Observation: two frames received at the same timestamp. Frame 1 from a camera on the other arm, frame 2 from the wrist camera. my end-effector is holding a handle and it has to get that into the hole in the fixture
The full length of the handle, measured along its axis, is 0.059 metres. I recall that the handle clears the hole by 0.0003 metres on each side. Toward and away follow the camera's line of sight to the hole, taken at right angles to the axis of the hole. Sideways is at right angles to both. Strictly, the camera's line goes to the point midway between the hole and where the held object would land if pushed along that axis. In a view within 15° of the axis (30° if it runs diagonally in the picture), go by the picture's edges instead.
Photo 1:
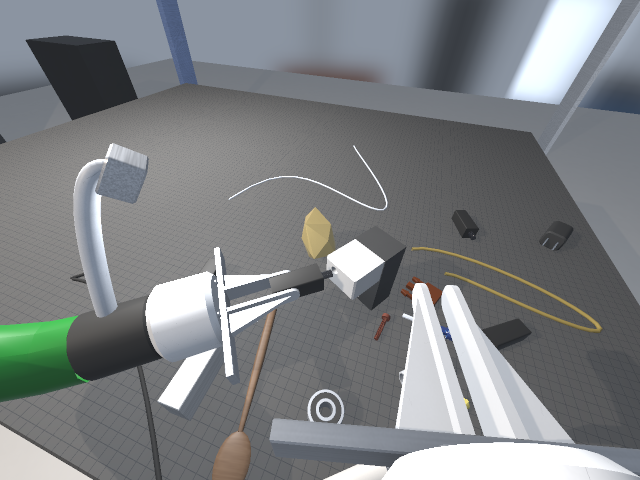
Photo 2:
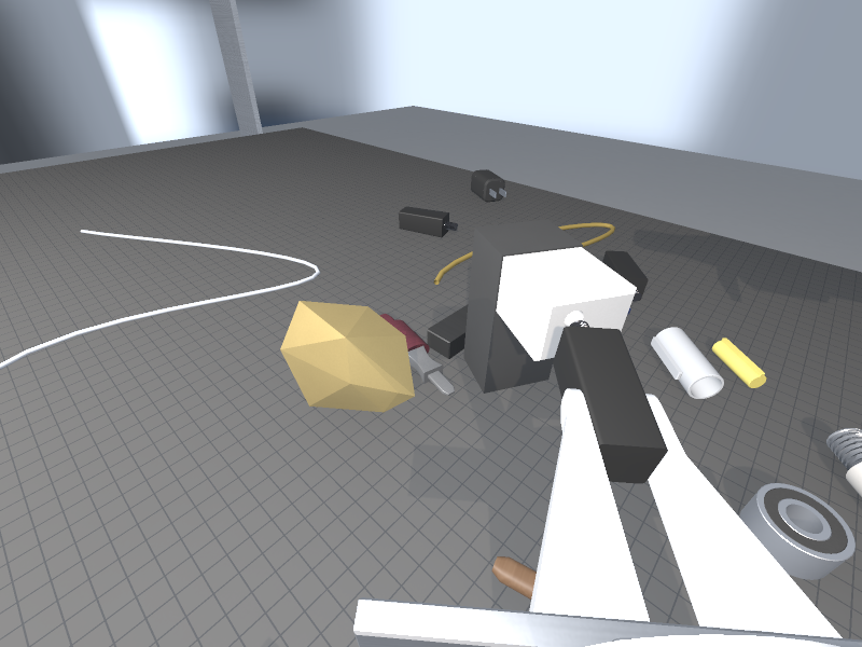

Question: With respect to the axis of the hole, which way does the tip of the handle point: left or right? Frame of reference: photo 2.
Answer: right
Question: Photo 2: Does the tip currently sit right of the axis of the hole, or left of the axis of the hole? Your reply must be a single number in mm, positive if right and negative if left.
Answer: -0.9
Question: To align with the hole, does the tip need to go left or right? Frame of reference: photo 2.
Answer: right
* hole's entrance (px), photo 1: (334, 270)
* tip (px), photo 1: (331, 273)
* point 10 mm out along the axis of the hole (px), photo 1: (326, 275)
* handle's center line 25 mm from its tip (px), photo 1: (307, 280)
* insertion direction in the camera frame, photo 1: [0.77, -0.42, 0.48]
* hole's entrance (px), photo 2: (573, 319)
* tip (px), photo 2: (578, 327)
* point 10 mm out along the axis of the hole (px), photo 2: (588, 334)
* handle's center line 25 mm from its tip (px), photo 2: (593, 374)
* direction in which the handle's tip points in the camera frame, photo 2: [0.07, -0.64, 0.76]
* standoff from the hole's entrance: 3.5 mm
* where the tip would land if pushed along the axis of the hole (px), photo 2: (573, 322)
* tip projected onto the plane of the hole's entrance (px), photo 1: (334, 271)
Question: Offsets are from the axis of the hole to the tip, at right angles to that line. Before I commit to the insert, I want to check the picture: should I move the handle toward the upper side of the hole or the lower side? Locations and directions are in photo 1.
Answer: Move it toward the upper side in the picture.
